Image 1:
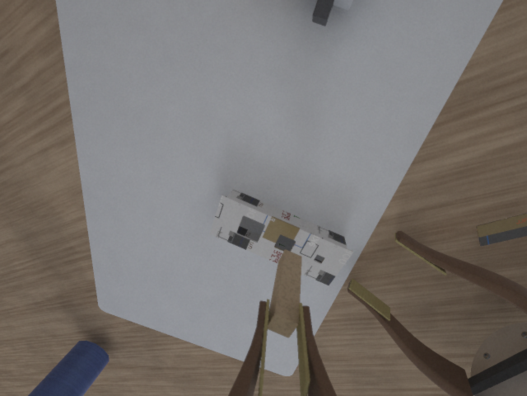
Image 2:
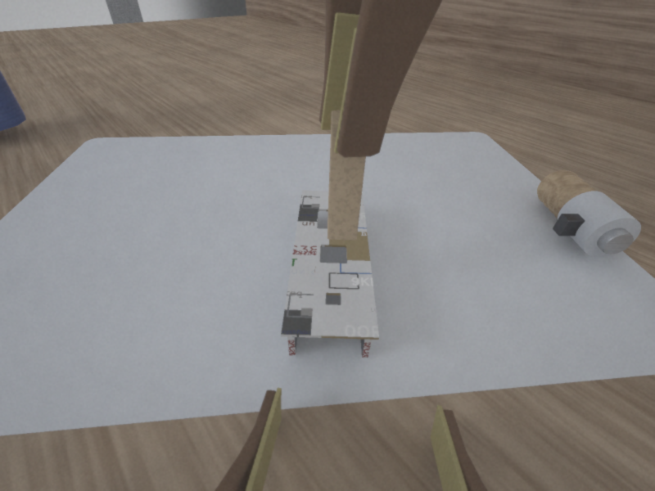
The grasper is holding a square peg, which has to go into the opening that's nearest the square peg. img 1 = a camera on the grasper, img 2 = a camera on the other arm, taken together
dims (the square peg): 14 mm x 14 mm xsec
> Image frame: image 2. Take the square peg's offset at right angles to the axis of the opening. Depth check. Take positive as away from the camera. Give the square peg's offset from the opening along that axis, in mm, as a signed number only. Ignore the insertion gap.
-5
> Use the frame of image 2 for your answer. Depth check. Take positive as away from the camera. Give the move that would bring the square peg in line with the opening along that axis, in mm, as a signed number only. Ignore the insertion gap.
+5
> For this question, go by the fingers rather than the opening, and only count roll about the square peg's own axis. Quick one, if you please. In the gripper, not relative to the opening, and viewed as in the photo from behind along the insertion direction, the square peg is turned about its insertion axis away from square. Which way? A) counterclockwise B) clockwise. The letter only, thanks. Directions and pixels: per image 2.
B
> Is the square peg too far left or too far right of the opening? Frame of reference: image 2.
right
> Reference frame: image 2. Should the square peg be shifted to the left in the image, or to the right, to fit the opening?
It should be shifted to the left.
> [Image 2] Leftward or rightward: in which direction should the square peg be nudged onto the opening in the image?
Leftward
